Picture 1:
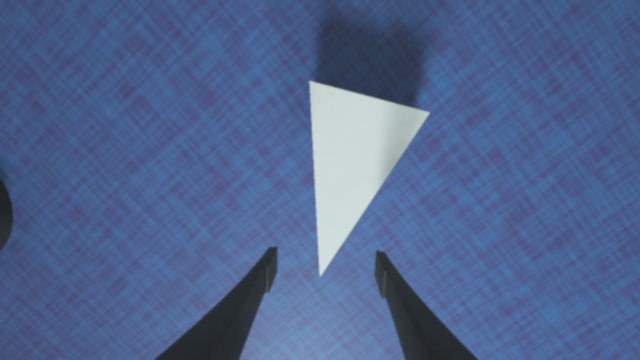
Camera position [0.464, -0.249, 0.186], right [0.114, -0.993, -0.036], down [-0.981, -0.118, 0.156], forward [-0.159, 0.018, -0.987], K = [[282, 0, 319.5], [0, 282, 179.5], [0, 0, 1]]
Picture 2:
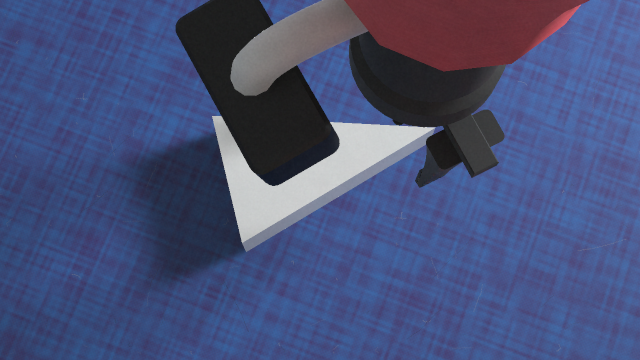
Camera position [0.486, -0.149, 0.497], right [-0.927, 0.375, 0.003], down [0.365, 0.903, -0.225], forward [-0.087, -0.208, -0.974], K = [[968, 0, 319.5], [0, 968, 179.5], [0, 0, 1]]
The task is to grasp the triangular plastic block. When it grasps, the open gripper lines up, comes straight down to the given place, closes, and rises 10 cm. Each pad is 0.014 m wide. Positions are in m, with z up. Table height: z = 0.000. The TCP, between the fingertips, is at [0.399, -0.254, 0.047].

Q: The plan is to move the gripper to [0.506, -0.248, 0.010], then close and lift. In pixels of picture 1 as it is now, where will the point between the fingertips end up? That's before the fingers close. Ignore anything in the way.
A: [337, 65]

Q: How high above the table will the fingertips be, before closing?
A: 0.010 m

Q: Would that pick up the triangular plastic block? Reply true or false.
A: false
